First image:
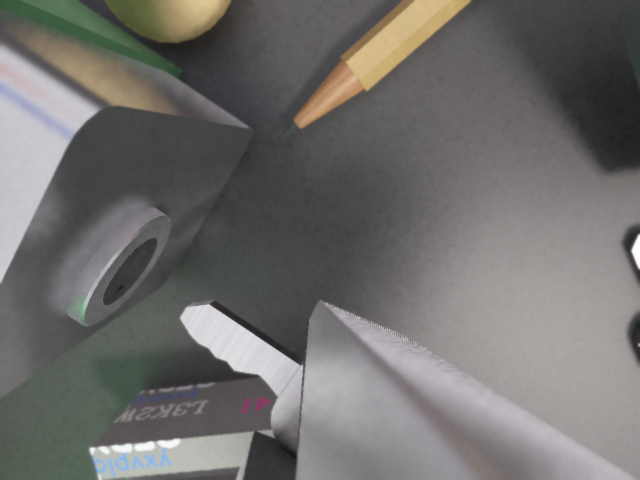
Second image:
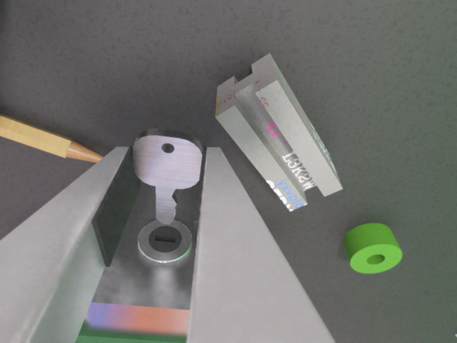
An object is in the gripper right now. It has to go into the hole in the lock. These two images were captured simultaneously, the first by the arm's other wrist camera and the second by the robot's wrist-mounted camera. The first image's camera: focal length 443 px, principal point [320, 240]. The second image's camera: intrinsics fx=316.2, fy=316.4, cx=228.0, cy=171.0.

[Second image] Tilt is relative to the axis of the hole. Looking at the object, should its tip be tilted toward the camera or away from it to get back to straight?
toward

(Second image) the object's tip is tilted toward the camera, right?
no

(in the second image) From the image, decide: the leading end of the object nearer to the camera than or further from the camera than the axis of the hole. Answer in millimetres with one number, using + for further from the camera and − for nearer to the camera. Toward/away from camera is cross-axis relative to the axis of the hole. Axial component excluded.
-0.7

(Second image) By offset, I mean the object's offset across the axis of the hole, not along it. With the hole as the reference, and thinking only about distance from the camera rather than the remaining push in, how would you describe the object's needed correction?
Further from the camera
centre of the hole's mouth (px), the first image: [131, 271]
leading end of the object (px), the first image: [186, 310]
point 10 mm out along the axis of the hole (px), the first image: [180, 302]
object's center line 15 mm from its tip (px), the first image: [259, 359]
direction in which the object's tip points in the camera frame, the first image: [-0.83, -0.55, 0.02]
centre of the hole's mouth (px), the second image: [165, 238]
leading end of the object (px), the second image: [166, 221]
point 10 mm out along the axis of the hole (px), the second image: [166, 223]
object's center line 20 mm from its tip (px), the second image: [167, 186]
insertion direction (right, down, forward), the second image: [-0.16, 0.76, 0.63]
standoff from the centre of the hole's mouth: 11.7 mm
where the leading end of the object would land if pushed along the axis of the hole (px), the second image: [165, 240]
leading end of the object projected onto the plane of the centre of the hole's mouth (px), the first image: [128, 273]
